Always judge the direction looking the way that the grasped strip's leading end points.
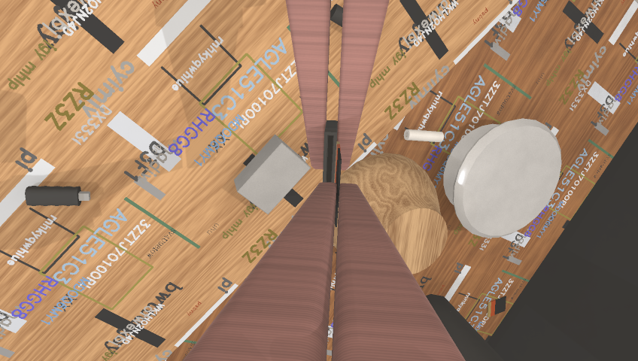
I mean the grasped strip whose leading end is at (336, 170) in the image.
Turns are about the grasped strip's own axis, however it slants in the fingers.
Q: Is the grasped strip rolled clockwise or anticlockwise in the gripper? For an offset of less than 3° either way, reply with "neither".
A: neither
